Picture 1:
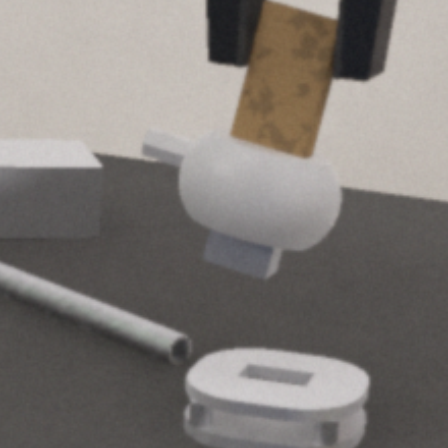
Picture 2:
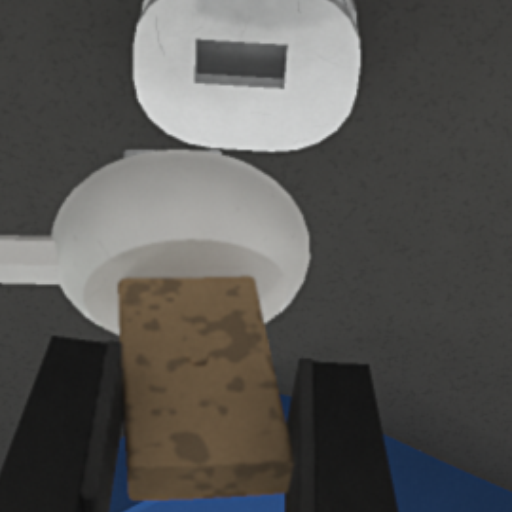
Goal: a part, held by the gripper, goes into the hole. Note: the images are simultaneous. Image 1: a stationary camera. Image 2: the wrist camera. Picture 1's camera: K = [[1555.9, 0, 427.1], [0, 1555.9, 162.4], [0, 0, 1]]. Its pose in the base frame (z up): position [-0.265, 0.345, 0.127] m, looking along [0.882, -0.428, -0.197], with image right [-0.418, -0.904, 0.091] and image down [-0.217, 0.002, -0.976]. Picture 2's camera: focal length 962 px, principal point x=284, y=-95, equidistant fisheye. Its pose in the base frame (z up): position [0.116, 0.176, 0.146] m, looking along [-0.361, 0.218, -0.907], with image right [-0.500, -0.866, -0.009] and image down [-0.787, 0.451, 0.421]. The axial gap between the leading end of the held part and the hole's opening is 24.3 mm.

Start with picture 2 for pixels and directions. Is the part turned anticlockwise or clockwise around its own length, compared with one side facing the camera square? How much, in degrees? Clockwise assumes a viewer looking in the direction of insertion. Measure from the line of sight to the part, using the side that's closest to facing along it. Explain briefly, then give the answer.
Across its tip, its midline runs from x=126, y=170 to x=216, y=170
Square to the camera, that would run from x=126, y=174 to x=216, y=166
So it's rolled about 7° clockwise
Answer: 7° clockwise
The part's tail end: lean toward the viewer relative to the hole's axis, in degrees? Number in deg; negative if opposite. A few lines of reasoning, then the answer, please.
If it were straight, the part would be seen about 41° from end-on
It's seen about 37° from end-on
Its tail end leans 41 - 37 = 4° toward the viewer, so its tip points away from the viewer
Answer: 4
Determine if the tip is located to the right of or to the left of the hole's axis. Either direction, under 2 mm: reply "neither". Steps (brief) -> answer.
Tip at x=171, y=170, hole at x=240, y=64
Gap along the axis ≈ 24.3 mm
Pushed straight in, it lands at x=186, y=78
Its miss has a component of 51.6 px to the left
Scale that way ≈ 5.88 px/mm
Offset = 51.6 / 5.88 = 8.8 mm
Answer: left
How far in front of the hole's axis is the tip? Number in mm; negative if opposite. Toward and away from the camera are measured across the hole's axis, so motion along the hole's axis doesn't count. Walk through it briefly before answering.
Picture 2: tip at x=171, y=170, hole at x=240, y=64
Picture 1: tip at x=239, y=266, hole at x=276, y=374
Let g be the gap along the axis, d the offset away from picture 2's camera, and s the offset to the right in picture 2
s ≈ -8.8 mm
In picture 2 it looks 17.0 mm out along the axis: 0.57 g + 0.82 d + 0.04 s = 17.0
In picture 1 it looks 22.4 mm out along the axis: 0.94 g - 0.32 d - 0.1 s = 22.4
Solving: g = 24.3 mm, d = 4.2 mm
Answer: -4.2
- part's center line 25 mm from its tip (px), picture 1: x=268, y=155
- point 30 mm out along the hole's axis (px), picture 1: x=286, y=242
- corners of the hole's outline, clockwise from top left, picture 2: x=195, y=38, x=288, y=44, x=284, y=88, x=194, y=83
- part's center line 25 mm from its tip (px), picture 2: x=185, y=284
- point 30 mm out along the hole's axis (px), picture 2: x=230, y=181
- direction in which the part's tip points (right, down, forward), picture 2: [-0.16, -0.36, 0.92]
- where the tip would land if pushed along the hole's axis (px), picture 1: x=231, y=374
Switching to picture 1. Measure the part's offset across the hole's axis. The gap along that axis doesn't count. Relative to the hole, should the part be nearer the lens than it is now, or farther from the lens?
Farther
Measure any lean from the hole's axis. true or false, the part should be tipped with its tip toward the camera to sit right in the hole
false
